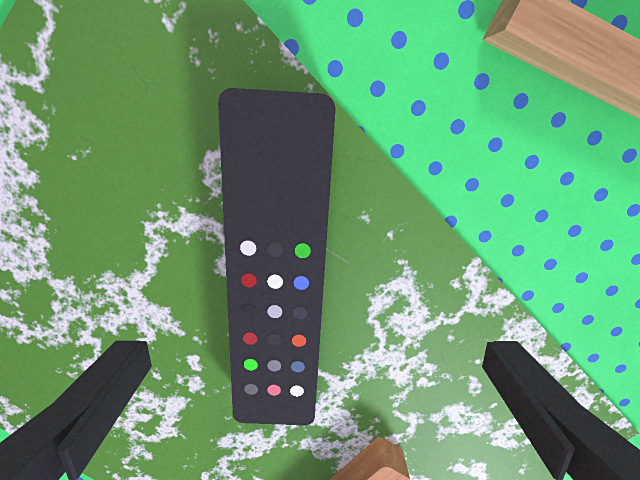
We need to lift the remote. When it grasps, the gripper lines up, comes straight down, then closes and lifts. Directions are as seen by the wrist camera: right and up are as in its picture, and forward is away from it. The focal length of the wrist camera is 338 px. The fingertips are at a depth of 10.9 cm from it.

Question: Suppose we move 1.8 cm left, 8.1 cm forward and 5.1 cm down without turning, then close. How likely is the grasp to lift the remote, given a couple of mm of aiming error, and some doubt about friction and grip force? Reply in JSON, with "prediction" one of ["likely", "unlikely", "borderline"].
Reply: {"prediction": "likely"}

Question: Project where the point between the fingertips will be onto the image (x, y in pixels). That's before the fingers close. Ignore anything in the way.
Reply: [286, 395]

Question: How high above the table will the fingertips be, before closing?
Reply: 0.9 cm

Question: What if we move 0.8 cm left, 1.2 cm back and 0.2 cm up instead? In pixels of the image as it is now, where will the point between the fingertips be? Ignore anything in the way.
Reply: [289, 361]

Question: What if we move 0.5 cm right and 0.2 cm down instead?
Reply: [332, 359]

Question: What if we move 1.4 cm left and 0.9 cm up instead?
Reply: [275, 325]

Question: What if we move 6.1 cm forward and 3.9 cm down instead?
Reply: [318, 389]
